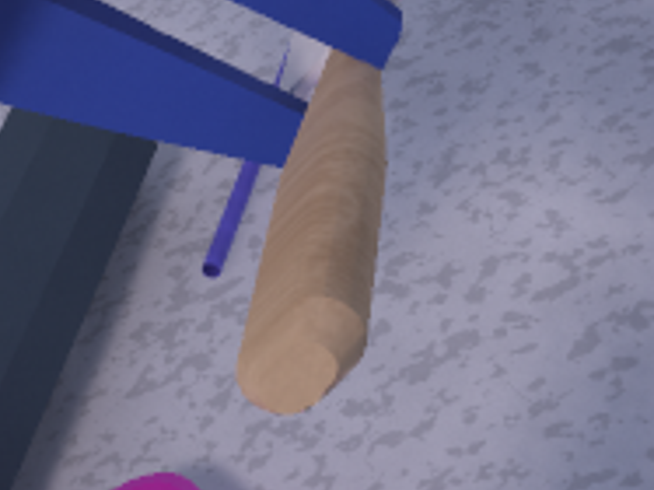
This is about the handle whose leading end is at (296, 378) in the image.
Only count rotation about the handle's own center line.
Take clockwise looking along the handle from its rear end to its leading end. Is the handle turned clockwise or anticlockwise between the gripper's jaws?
Anticlockwise
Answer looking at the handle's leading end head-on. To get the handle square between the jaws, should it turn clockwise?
No
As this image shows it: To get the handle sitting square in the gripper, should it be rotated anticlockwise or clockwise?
Anticlockwise
